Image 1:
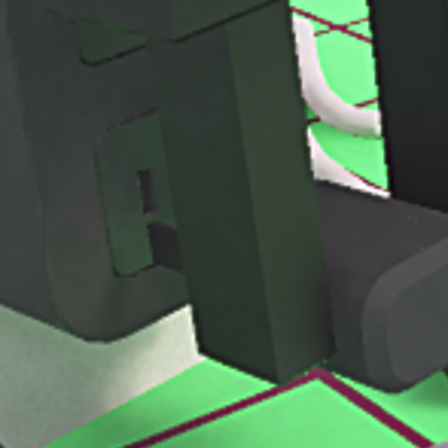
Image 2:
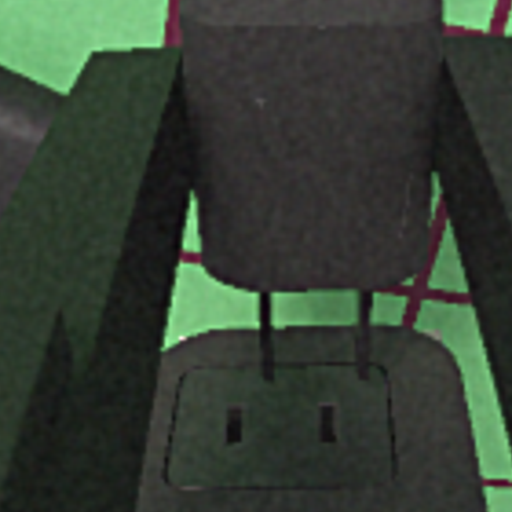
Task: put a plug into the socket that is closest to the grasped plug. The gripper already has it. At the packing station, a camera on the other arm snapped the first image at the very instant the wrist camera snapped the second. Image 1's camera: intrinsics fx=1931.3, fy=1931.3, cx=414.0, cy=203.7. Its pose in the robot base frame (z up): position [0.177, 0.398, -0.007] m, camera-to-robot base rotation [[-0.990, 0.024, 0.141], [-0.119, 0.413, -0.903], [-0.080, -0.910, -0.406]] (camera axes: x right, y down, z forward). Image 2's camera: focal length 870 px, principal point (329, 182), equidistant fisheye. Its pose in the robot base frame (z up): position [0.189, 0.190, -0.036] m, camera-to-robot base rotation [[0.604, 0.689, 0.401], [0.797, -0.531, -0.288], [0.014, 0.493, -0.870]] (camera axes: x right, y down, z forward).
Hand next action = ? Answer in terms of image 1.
Swing the plug's rear end 2° away from the camera, pivoting on its leading end. Shift the plug 6.7 mm up in the image and 1.4 mm away from the camera. Then guide it straight in.
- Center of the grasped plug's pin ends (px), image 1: (184, 225)
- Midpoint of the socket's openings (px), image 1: (179, 177)
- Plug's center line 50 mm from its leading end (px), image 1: (423, 303)
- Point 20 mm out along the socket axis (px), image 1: (269, 206)
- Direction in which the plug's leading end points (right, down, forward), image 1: [-0.71, -0.20, 0.67]
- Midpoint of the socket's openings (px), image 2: (281, 422)
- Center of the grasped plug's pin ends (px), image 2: (315, 367)
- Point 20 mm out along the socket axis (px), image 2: (271, 308)
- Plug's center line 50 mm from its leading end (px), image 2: (311, 16)
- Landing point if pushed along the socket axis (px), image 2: (317, 398)
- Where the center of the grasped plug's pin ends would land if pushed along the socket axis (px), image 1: (159, 216)

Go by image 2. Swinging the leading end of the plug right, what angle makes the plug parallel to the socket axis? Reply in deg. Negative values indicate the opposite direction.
1
